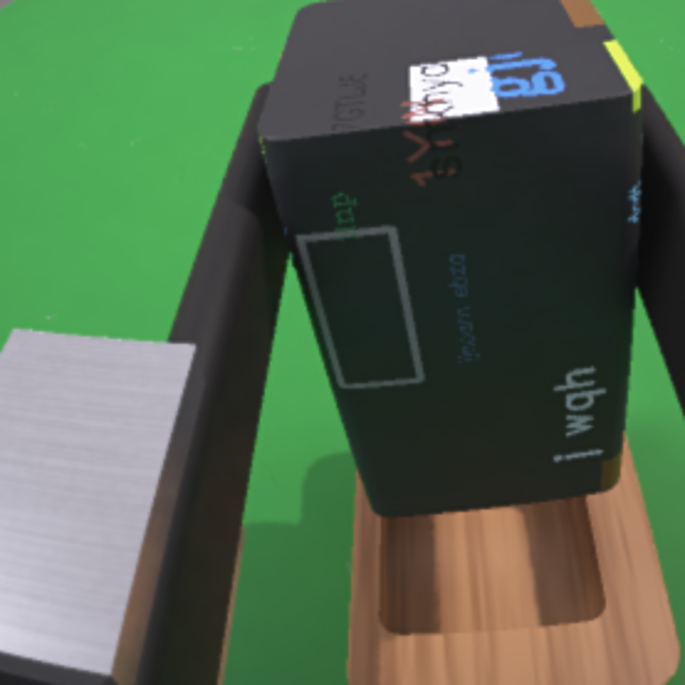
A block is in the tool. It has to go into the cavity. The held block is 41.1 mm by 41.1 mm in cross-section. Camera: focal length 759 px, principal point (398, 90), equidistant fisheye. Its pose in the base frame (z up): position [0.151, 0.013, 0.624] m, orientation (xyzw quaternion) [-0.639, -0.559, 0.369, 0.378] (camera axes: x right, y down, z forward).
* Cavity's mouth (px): (487, 537)
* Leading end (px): (486, 413)
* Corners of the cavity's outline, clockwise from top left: (381, 460), (575, 448), (609, 618), (378, 635)
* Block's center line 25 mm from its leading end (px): (475, 314)
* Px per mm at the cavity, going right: 5.1
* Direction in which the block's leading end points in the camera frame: [0.14, 0.89, 0.44]
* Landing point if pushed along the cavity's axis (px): (481, 502)
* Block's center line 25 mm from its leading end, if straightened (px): (490, 312)
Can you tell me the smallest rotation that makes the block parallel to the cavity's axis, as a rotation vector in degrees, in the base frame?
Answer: [-5, 0, 0]
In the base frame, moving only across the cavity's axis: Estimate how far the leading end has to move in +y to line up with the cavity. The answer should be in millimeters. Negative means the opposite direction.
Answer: -0.5
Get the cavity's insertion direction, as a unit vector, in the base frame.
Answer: [0.00, 0.00, -1.00]
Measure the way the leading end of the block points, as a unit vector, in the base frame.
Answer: [0.01, 0.09, -1.00]
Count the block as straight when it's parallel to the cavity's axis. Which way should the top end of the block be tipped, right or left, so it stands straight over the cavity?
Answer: It should be tipped right.
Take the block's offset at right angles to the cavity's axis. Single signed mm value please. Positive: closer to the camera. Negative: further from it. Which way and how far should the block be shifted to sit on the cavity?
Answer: 8.7
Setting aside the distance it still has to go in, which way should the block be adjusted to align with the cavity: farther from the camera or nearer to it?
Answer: Nearer
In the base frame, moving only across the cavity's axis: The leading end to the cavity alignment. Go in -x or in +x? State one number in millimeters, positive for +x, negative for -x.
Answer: 8.8
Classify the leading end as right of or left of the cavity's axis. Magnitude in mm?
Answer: 1.5 mm left
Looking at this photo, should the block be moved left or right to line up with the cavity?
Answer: It should be moved right.
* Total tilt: 5.4 degrees
